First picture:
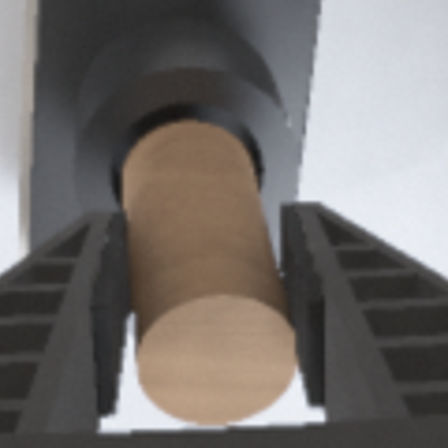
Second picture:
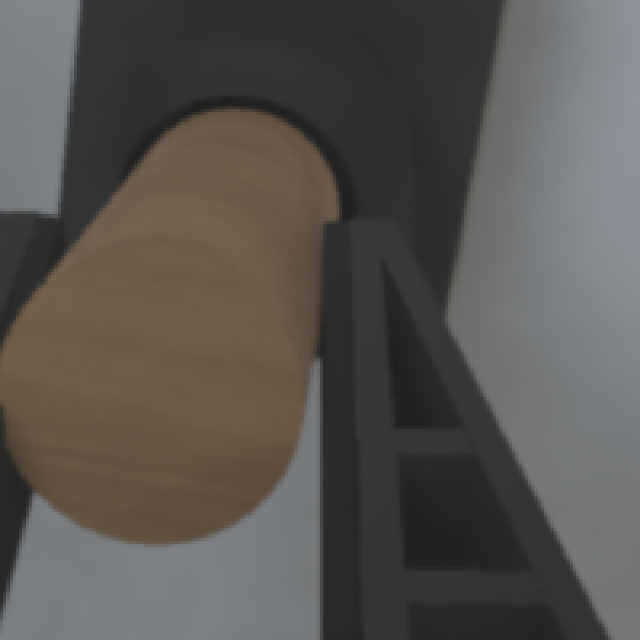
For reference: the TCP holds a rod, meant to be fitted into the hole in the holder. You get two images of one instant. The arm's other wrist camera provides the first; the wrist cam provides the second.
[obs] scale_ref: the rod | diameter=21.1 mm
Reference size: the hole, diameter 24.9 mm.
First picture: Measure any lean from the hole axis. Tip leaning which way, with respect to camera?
Toward the camera.

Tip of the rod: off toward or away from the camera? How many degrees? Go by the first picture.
Toward, 5°
